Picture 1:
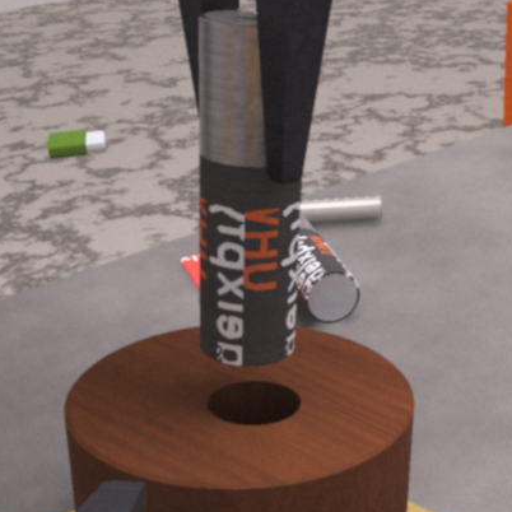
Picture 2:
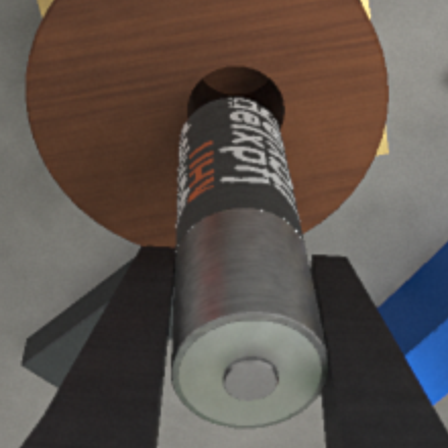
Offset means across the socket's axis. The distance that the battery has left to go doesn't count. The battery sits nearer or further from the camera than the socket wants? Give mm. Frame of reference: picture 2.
Further, 1.0 mm.

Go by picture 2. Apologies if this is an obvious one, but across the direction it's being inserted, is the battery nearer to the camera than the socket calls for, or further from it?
further

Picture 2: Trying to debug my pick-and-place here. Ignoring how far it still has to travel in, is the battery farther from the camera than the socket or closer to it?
Farther

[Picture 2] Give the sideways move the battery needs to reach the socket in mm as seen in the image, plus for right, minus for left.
+1.1 mm

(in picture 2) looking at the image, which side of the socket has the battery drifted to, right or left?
left

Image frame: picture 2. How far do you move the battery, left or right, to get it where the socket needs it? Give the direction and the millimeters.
1.1 mm right

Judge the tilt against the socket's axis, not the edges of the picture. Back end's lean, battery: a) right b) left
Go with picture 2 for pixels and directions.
a

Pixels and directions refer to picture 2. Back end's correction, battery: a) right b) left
b
